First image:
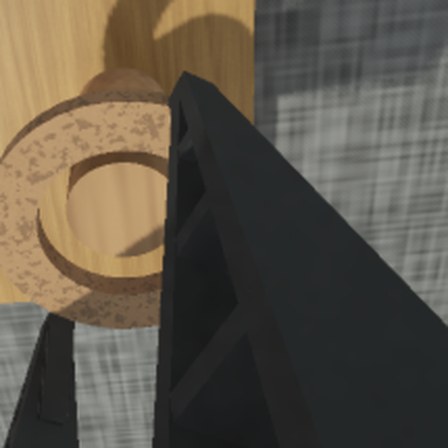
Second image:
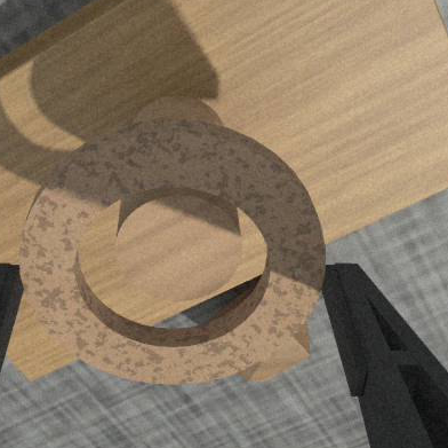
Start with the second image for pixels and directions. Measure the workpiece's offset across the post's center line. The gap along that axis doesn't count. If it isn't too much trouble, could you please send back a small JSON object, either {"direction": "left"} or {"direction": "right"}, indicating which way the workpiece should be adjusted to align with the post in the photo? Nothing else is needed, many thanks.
{"direction": "right"}
